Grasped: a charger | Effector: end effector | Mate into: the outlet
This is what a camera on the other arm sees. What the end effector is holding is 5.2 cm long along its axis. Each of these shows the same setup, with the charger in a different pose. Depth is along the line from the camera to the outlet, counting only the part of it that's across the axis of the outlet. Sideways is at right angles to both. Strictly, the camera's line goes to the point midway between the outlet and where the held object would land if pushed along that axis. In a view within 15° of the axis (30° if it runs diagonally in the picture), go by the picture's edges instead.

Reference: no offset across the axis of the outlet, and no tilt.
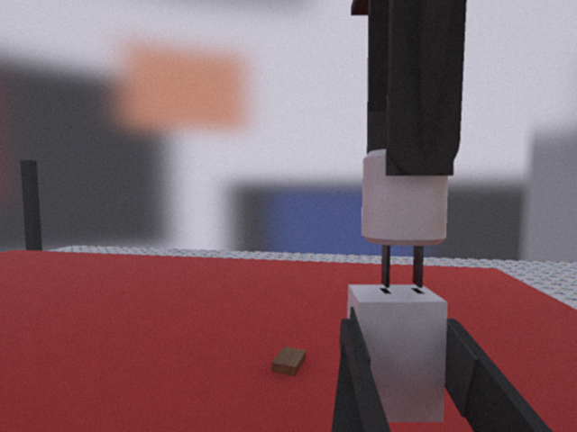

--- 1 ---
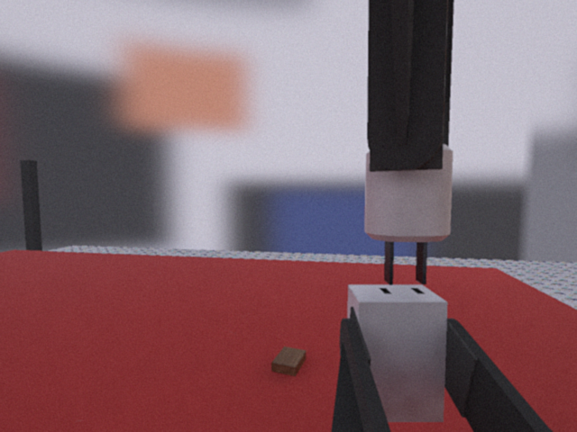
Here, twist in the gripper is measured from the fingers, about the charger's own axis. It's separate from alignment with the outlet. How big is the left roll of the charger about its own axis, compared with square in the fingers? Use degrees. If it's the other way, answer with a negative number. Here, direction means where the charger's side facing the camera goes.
-31

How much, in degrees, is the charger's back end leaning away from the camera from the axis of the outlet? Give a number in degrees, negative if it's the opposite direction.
0

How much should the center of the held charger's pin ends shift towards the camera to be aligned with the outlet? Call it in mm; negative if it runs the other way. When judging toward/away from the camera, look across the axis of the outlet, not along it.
-1.1
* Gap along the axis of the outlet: 3.4 mm
